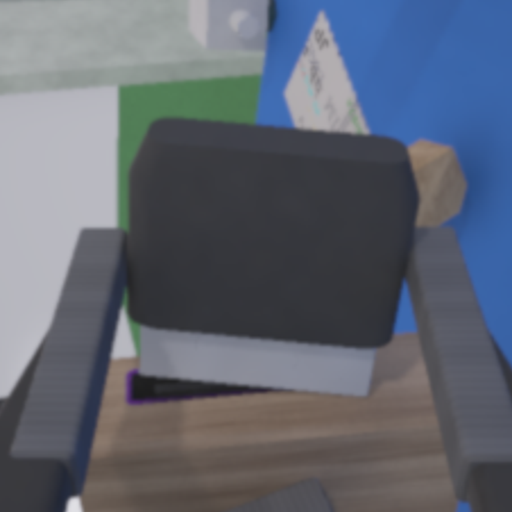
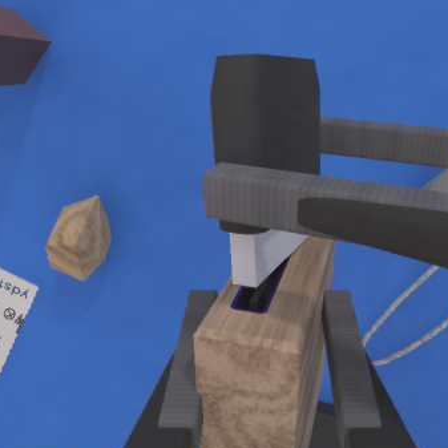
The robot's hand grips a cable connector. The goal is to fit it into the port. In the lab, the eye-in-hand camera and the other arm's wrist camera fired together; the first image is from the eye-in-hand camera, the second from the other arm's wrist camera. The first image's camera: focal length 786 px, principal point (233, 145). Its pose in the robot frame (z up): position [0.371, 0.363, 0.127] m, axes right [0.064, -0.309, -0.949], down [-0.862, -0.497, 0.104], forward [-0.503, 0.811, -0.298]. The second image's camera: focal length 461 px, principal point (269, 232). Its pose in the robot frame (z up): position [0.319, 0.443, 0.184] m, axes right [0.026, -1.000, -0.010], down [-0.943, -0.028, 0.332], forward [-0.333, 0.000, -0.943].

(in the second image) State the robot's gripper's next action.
Tilt the cable connector's back end 4° right and 7° towards the camera, pivoting on its leading end. Turn it 9° counterclockwise, as seen from its back end. Shift the cable connector 0.0017 m left and 0.0012 m towards the camera. Then push it straight in.
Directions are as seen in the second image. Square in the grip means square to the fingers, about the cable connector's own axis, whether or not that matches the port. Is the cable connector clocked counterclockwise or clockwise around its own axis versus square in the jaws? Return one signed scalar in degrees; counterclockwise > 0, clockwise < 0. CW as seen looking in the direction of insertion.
-2
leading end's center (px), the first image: (253, 375)
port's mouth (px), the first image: (243, 377)
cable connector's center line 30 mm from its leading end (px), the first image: (271, 203)
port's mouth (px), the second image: (270, 264)
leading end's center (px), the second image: (278, 254)
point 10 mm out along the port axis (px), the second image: (271, 222)
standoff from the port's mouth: 0.0018 m
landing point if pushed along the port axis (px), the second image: (278, 262)
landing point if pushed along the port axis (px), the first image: (253, 383)
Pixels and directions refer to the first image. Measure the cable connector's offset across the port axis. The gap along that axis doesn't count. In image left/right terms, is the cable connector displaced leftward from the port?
No
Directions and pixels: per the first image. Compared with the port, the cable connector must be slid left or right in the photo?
Left
